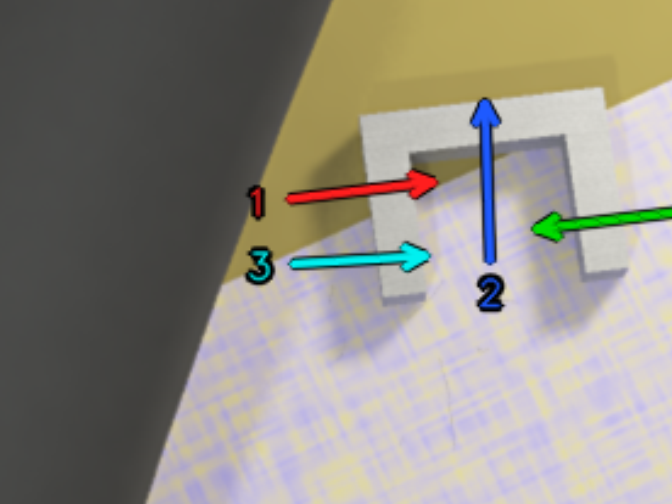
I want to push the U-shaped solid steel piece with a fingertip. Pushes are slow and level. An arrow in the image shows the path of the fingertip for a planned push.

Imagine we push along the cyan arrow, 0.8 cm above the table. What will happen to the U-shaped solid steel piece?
It slides, and turns counterclockwise by about 15° (seen from above).
